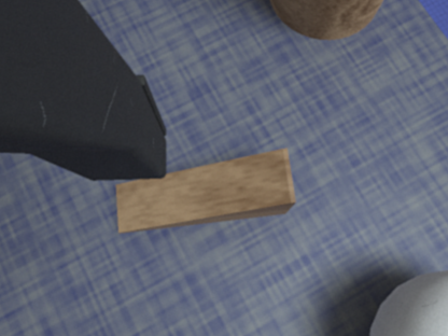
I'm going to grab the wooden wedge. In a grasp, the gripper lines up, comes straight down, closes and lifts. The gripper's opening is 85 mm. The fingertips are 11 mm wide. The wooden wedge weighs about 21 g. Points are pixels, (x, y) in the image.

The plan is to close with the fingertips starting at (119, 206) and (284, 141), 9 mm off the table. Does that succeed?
No.
